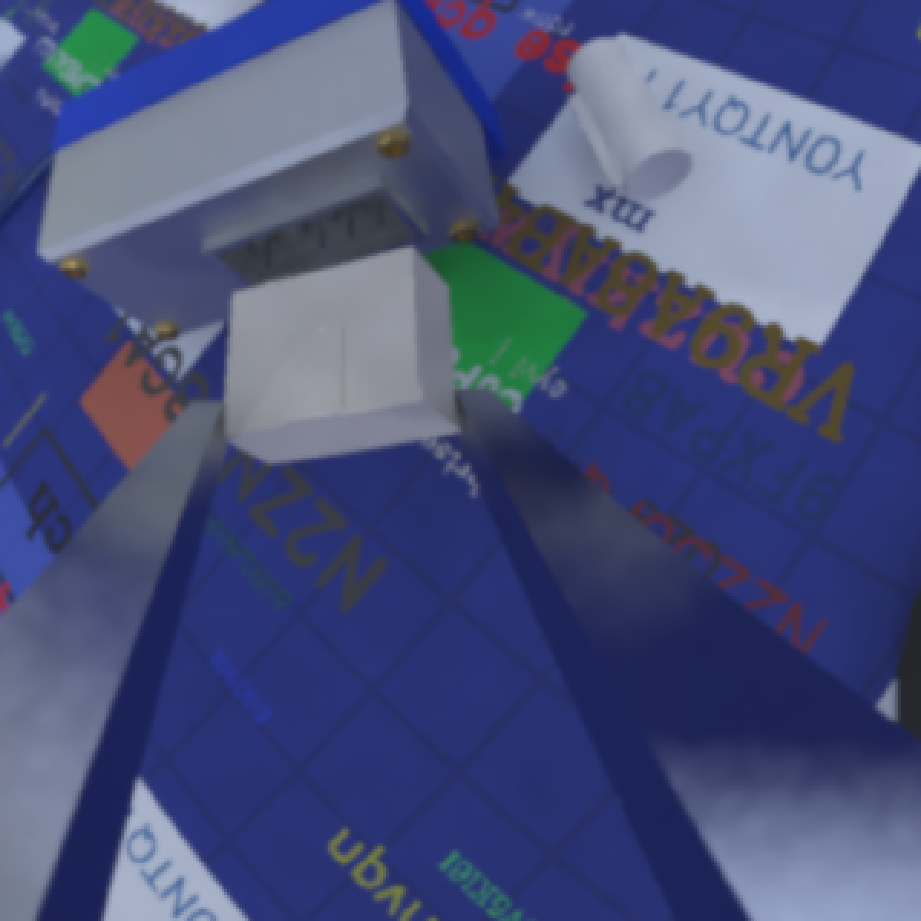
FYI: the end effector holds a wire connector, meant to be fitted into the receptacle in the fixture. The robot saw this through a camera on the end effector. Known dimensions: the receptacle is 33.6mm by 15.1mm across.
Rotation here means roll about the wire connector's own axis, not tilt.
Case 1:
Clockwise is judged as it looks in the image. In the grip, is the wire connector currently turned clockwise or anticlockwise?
Anticlockwise
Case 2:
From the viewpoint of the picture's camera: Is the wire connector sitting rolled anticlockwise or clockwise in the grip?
Anticlockwise
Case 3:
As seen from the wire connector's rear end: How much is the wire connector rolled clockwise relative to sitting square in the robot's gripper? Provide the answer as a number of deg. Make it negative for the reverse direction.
-27
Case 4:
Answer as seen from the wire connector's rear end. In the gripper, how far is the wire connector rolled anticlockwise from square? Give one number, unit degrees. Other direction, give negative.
27
